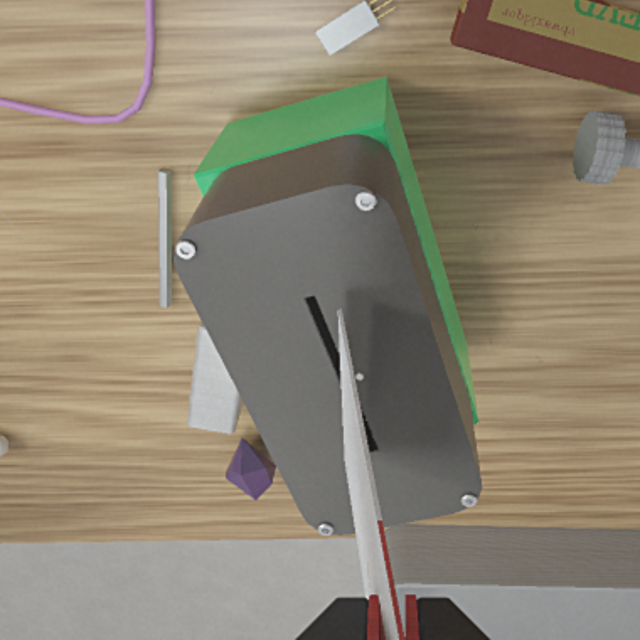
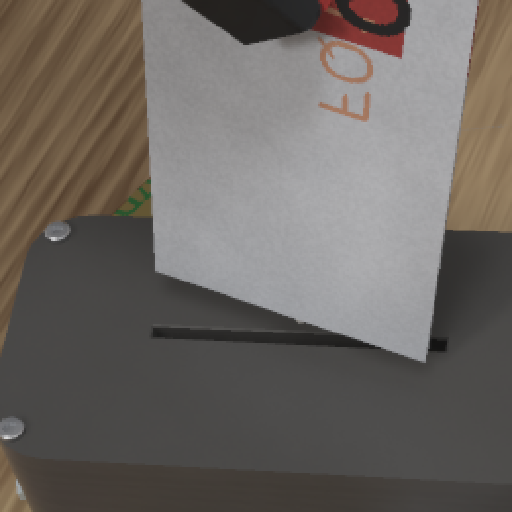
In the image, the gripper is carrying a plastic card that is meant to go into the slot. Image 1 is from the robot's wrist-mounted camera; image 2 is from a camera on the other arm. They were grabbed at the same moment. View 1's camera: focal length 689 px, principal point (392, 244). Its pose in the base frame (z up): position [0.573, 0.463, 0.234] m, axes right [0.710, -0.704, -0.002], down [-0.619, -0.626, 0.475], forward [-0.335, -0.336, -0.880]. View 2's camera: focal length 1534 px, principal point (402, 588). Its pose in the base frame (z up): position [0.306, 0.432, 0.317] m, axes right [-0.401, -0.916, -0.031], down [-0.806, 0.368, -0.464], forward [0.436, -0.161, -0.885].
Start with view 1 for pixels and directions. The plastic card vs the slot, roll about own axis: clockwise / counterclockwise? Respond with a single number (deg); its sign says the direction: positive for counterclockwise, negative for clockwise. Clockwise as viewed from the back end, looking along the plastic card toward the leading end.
-16

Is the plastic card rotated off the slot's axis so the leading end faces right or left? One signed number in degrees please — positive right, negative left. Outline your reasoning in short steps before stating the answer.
Leading end at (343, 390)
50 mm back along its center line: (371, 559)
If it were straight, that would be at (327, 553)
The difference has a component of 45.4 px right
At about 4.91 px/mm, that's 45.4 / 4.91 = 9.2 mm
Its back end leans asin(9.2 / 50) = 11° that way, so its leading end points left
So: -11

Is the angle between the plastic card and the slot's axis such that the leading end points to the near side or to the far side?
Near side

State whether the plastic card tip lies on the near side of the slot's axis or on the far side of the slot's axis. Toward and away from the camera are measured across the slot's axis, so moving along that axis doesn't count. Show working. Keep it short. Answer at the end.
View 1: leading end at (343, 390), slot at (344, 379)
View 2: leading end at (289, 315), slot at (298, 337)
Let g be the gap along the axis, d the offset away from view 1's camera, and s the offset to the right in view 1
s ≈ 0.0 mm
In view 1 it looks 2.7 mm out along the axis: 0.64 g + 0.77 d = 2.7
In view 2 it looks 4.3 mm out along the axis: 0.61 g - 0.47 d + 0.64 s = 4.3
Solving: g = 5.9 mm, d = -1.4 mm
So: Near side
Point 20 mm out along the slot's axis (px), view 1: (338, 431)
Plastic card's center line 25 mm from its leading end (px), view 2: (293, 209)
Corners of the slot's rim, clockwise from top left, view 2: (153, 325), (447, 339), (446, 350), (151, 336)
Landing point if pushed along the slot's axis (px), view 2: (292, 335)
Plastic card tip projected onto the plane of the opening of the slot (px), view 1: (344, 375)

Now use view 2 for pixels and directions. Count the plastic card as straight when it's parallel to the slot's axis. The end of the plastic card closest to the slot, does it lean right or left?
It leans left.

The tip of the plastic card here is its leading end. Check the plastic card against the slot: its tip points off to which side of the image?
Left
